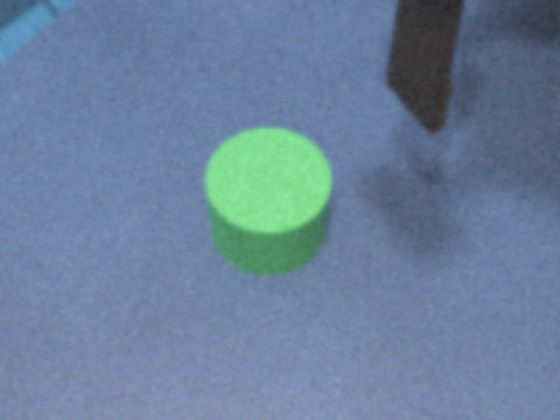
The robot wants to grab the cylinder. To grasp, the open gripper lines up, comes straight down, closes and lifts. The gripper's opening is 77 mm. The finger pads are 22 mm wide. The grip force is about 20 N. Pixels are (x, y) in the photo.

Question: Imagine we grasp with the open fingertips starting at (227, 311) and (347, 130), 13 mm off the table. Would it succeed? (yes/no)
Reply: yes
